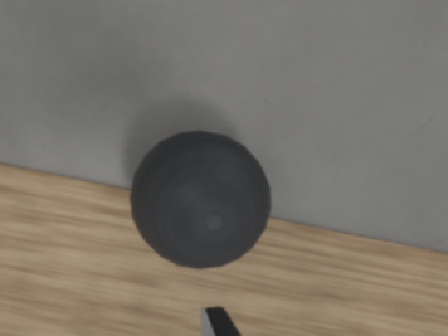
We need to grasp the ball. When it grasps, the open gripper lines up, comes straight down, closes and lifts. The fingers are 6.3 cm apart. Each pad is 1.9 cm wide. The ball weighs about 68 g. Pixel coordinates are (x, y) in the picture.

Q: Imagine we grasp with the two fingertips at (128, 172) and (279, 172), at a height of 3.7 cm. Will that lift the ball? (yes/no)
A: yes
